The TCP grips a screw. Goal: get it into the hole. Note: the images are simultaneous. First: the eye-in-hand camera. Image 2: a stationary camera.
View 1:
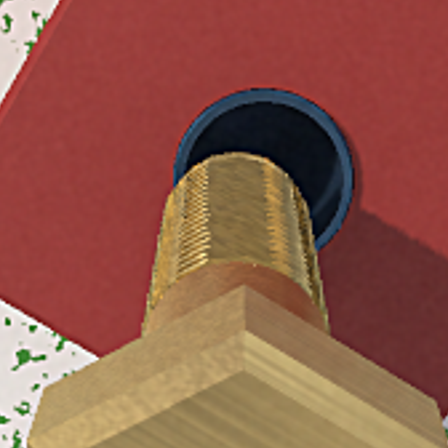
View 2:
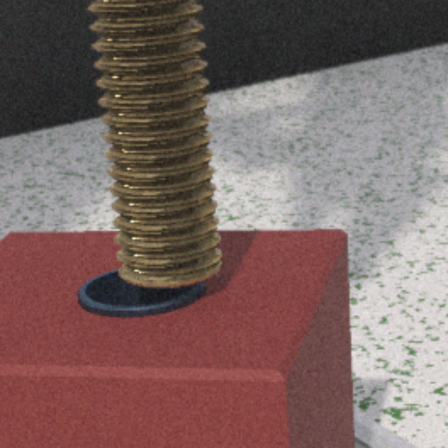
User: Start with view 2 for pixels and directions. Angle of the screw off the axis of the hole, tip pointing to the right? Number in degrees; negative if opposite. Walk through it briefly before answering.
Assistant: Tip at [171, 272]
30 mm back along its center line: [155, 113]
If it were straight, that would be at [155, 113]
The difference has a component of 0.0 px to the right
At about 5.6 px/mm, that's 0.0 / 5.6 = 0.0 mm
Its tail end leans asin(0.0 / 30) = 0° that way
Answer: 0

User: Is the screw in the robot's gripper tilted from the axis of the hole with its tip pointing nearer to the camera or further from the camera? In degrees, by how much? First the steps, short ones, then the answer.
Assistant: If it were straight, the screw would be seen about 71° from end-on
It's seen about 71° from end-on
Its tail end leans 71 - 71 = 0°
Answer: 0 degrees

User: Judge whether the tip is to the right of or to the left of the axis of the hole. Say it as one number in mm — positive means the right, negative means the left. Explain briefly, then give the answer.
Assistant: Tip at [171, 272], hole at [141, 285]
Gap along the axis ≈ 2.9 mm
Pushed straight in, it lands at [172, 286]
Its miss has a component of 31.1 px to the right
Scale that way ≈ 5.26 px/mm
Offset = 31.1 / 5.26 = 5.9 mm
Answer: +5.9

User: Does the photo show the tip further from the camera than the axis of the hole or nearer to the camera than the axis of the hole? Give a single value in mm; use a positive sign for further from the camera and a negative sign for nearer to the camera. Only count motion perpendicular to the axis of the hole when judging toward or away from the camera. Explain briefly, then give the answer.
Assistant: Tip at [171, 272], hole at [141, 285]
Gap along the axis ≈ 2.9 mm
Pushed straight in, it lands at [172, 286]
Its miss has a component of 4.1 px nearer to the camera
Scale that way ≈ 1.77 px/mm
Offset = 4.1 / 1.77 = 2.3 mm
Answer: -2.3
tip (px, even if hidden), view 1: [236, 224]
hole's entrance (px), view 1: [263, 182]
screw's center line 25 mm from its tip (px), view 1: [236, 270]
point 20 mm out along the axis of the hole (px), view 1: [266, 214]
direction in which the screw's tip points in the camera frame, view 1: [0.00, -0.35, 0.94]
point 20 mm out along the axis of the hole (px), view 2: [129, 183]
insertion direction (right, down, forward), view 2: [0.08, 0.91, 0.41]
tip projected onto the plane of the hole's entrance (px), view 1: [236, 219]
